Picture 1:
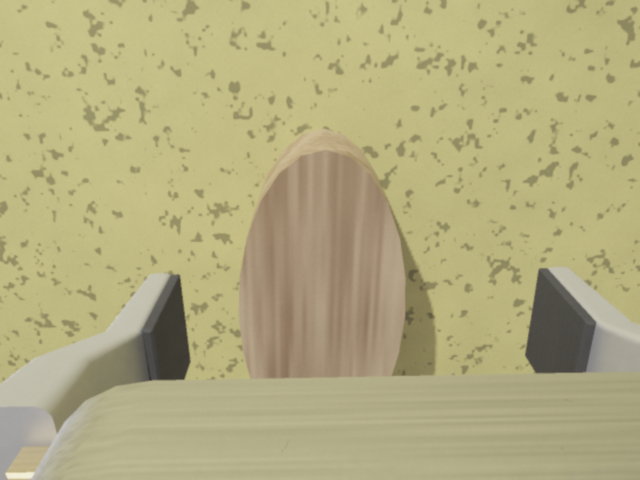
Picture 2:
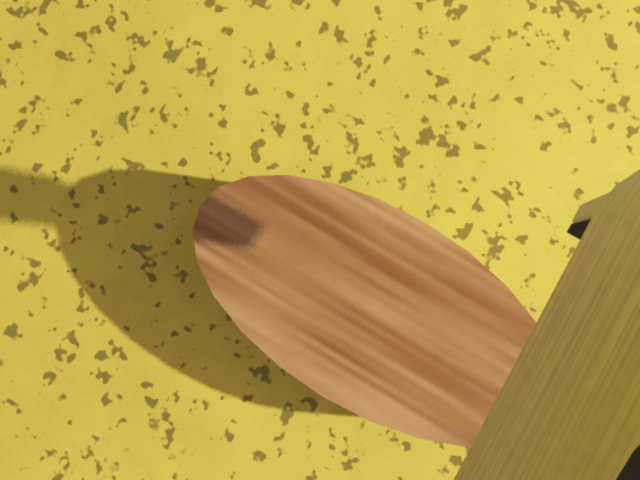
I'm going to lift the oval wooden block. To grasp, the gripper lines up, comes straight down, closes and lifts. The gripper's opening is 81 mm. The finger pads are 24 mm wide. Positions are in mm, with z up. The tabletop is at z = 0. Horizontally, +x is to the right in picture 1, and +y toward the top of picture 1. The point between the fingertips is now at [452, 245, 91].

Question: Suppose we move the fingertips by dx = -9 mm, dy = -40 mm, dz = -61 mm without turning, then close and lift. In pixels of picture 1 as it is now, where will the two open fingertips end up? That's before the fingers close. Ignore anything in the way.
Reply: [207, 328] and [429, 324]

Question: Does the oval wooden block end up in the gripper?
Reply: Yes.
